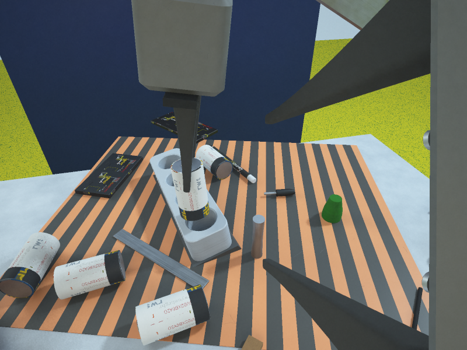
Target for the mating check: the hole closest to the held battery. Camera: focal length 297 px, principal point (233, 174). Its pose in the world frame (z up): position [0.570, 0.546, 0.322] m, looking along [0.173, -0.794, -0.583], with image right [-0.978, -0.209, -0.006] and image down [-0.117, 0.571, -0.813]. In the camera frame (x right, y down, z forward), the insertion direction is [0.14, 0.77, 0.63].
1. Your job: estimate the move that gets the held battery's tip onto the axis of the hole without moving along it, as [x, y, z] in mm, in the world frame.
[-4.5, -0.8, 0.6]
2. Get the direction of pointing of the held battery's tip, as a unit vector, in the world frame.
[-0.08, 0.06, -1.00]
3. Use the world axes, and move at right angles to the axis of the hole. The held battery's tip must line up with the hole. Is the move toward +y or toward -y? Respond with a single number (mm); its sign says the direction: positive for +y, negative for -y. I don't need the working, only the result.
-0.8
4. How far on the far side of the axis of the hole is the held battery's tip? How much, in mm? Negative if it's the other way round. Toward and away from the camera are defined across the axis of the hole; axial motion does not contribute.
1.6
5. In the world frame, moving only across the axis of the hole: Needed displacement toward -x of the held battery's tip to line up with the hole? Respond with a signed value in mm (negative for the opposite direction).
4.5
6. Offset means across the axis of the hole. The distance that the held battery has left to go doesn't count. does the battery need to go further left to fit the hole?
no
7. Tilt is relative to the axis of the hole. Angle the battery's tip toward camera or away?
away
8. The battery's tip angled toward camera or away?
toward
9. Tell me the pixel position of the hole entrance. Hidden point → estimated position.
(201, 218)
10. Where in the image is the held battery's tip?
(195, 211)
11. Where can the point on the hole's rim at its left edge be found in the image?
(186, 223)
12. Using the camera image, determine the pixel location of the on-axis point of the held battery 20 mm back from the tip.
(192, 197)
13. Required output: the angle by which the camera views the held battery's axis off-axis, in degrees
53
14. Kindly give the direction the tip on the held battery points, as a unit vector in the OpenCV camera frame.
[0.07, 0.85, 0.52]
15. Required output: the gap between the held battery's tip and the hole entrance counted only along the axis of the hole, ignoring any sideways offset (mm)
11.7
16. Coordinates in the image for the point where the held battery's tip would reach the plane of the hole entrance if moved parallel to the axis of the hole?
(197, 218)
